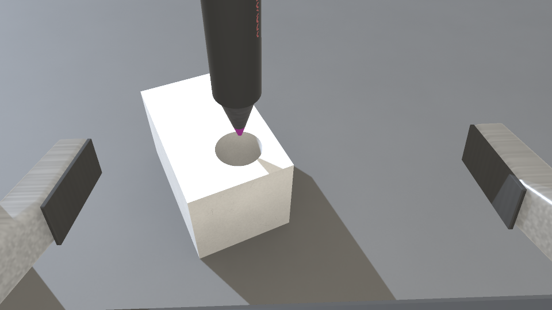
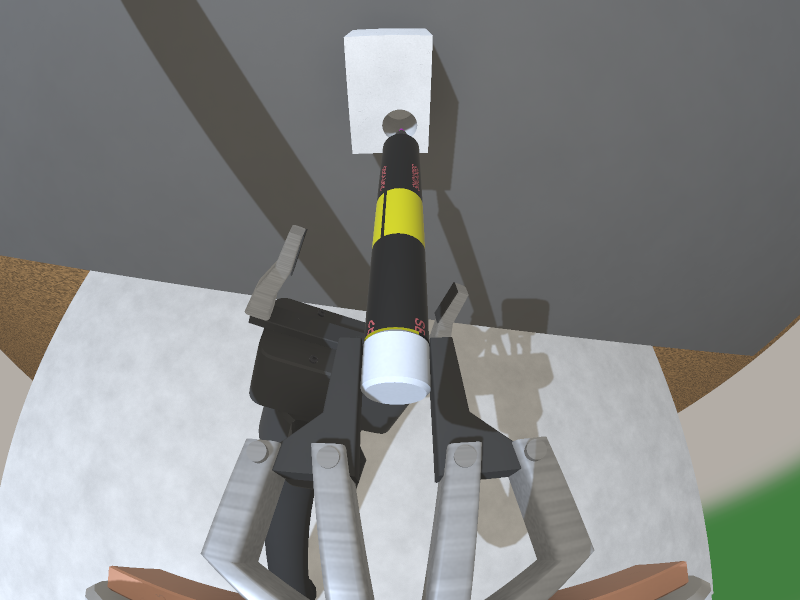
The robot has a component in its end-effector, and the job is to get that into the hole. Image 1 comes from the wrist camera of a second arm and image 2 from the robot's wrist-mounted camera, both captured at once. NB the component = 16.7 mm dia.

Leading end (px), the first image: (239, 134)
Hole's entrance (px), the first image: (238, 148)
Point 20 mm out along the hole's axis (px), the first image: (236, 110)
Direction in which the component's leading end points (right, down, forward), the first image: [-0.03, 0.63, 0.77]
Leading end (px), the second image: (401, 129)
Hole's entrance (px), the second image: (399, 125)
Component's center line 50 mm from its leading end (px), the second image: (400, 182)
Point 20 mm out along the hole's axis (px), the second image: (400, 140)
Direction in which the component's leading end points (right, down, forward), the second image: [0.01, -0.80, 0.60]
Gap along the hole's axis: 7.2 mm
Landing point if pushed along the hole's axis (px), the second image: (401, 125)
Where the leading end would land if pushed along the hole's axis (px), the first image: (240, 147)

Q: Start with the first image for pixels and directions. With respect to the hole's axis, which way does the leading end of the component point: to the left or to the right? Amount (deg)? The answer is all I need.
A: 0°

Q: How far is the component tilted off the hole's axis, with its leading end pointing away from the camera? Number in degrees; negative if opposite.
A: 3

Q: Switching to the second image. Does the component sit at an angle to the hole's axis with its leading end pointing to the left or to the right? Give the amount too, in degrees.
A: Right, 2°

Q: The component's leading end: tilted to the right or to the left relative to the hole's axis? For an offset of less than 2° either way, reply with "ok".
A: ok
